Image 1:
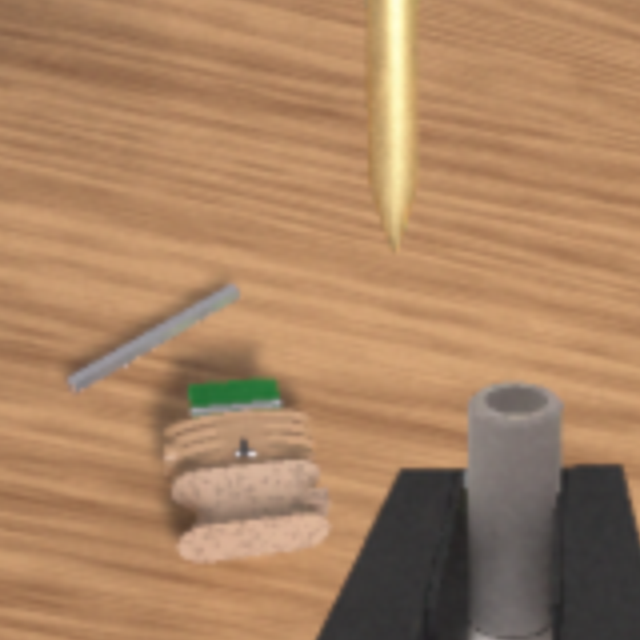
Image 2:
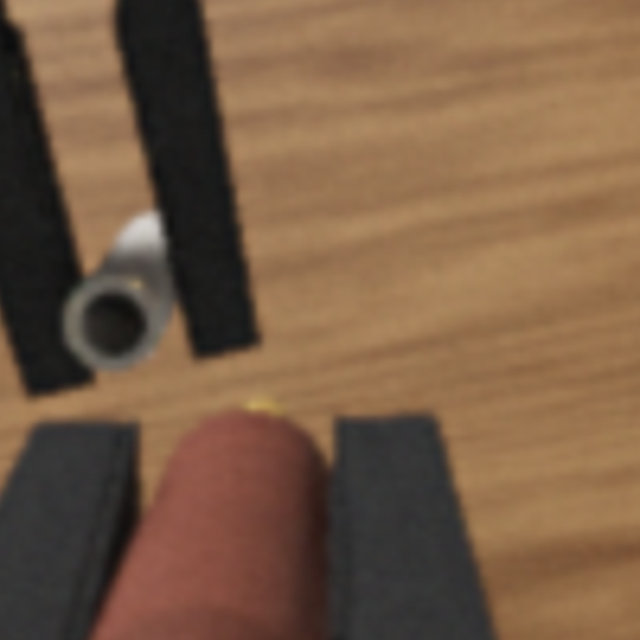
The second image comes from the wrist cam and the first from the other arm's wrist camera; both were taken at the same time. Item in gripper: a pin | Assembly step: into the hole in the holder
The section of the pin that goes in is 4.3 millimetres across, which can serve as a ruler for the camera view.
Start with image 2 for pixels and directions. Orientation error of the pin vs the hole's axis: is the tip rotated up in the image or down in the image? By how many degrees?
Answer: down, 1°
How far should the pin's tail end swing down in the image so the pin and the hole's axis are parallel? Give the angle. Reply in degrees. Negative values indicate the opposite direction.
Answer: 1
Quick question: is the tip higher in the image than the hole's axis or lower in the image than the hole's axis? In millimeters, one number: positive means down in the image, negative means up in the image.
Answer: 5.6
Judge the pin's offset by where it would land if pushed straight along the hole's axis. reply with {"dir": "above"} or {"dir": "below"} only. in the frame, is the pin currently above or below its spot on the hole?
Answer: {"dir": "below"}
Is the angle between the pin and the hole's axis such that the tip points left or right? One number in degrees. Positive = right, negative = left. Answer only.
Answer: 1
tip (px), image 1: (394, 252)
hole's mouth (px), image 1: (516, 400)
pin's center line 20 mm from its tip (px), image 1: (391, 25)
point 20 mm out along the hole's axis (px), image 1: (520, 178)
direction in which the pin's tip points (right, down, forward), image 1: [-0.07, 0.90, 0.43]
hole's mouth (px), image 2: (113, 324)
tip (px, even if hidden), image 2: (265, 413)
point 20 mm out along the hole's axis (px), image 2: (88, 363)
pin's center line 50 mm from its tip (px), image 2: (234, 560)
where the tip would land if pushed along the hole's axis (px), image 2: (268, 390)
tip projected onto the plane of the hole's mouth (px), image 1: (396, 357)
